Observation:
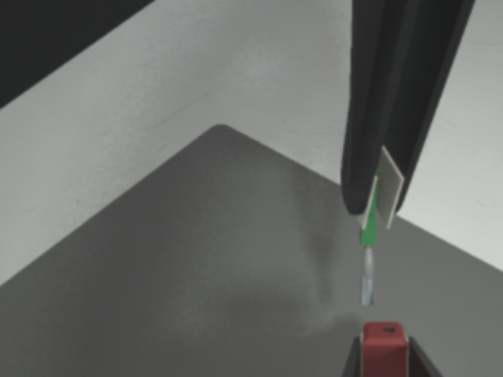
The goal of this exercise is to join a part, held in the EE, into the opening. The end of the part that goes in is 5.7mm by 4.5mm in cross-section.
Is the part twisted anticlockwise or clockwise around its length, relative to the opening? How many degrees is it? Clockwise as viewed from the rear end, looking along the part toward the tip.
Hard to tell from this view: somewhere between 6 degrees clockwise and 37 degrees anticlockwise. I'd look again from closer, or from another side.
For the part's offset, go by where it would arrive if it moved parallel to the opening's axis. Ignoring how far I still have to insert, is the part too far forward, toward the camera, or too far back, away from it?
It's too far forward.
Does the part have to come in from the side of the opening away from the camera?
No
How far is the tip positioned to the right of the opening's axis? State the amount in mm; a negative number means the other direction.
-9
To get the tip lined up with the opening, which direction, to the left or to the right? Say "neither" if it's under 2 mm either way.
right
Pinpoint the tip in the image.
(368, 303)
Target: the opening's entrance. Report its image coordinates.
(390, 329)
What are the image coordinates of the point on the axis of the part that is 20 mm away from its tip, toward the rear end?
(367, 248)
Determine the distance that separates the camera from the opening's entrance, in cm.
14.3 cm
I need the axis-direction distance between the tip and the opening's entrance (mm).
13
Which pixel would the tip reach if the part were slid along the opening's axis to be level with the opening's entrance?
(368, 335)
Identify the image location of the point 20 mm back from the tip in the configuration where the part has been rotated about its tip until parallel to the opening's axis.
(367, 248)
